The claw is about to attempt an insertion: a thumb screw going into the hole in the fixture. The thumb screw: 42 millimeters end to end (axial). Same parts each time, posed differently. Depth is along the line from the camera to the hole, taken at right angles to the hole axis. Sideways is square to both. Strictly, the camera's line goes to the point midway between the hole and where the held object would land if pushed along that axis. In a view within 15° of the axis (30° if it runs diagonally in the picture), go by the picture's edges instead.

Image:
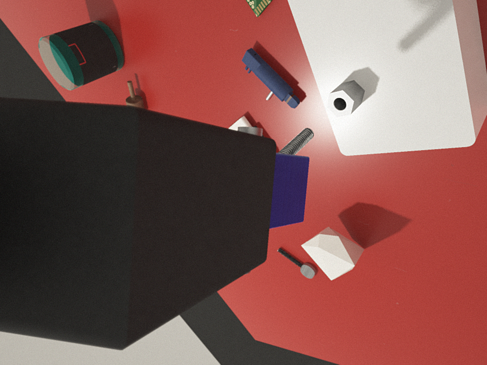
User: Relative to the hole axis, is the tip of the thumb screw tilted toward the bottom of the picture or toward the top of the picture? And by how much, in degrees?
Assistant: 0.0 deg
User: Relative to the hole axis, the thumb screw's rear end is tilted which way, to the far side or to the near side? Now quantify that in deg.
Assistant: 0.0 deg
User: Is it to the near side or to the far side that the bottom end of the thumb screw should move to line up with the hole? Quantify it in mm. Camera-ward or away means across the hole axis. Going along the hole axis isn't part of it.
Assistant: 0 mm

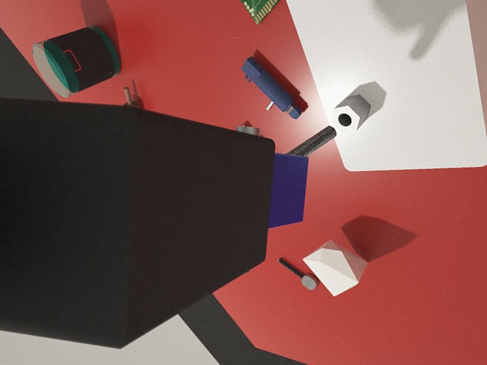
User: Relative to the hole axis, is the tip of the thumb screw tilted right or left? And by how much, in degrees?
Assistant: Right, 9.9 deg
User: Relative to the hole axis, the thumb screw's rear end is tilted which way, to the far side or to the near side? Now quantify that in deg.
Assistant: Far side, 16.9 deg
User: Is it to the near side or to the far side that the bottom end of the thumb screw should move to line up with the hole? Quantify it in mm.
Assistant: Far side, 8 mm

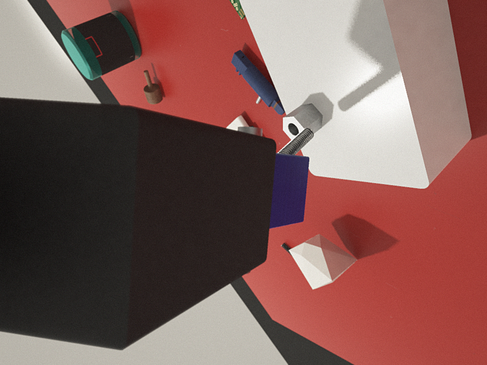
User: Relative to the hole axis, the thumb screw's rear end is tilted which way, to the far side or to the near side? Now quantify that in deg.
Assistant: Near side, 11.1 deg
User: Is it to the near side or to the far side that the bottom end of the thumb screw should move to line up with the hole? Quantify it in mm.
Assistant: Far side, 8 mm

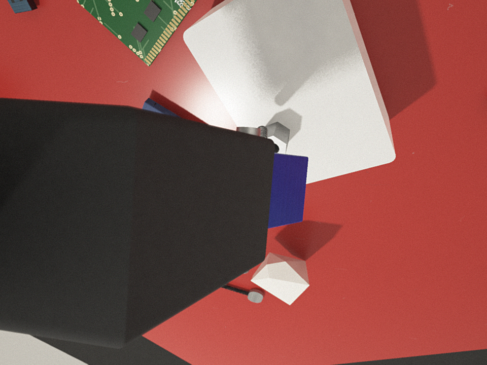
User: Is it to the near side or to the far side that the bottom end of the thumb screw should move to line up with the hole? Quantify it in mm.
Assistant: Far side, 8 mm

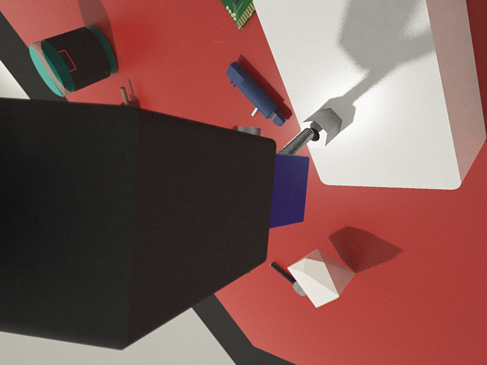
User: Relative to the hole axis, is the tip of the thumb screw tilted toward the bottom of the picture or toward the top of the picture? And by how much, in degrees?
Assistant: Up, 1.9 deg
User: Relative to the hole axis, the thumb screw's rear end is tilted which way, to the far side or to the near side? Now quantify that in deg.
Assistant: Near side, 2.8 deg
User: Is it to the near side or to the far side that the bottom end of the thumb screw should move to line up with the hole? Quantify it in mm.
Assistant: Far side, 1 mm

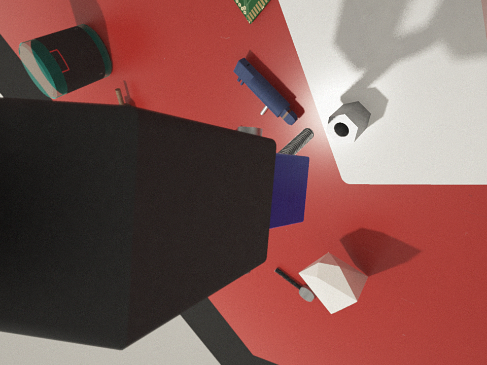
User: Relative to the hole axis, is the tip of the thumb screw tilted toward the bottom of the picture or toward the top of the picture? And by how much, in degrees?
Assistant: Up, 0.6 deg
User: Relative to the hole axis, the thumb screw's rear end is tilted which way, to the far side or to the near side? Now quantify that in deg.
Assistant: Near side, 0.4 deg
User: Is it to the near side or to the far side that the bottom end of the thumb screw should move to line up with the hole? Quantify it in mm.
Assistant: Near side, 9 mm
